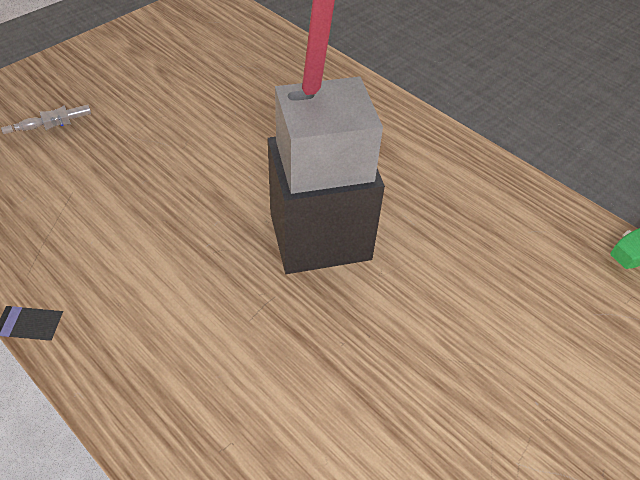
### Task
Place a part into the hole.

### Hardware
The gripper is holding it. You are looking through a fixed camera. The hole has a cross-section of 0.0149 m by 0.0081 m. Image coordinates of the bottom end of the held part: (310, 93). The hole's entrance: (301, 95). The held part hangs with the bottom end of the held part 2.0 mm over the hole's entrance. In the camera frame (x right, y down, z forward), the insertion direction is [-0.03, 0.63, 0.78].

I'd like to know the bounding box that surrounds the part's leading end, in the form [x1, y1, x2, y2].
[304, 91, 316, 95]
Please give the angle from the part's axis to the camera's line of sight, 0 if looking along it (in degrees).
48 degrees
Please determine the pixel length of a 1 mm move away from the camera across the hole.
1.2
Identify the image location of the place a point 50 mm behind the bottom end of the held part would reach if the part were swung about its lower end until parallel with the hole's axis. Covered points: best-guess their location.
(313, 7)
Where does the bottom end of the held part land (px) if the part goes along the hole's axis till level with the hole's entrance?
(310, 96)
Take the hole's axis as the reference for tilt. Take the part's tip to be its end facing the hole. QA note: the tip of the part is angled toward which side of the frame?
Left
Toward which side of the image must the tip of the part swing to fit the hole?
Right
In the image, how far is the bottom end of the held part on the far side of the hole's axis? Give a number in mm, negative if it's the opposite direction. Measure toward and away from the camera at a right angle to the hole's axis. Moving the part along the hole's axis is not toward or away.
0
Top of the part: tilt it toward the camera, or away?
Away
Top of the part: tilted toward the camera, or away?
Toward
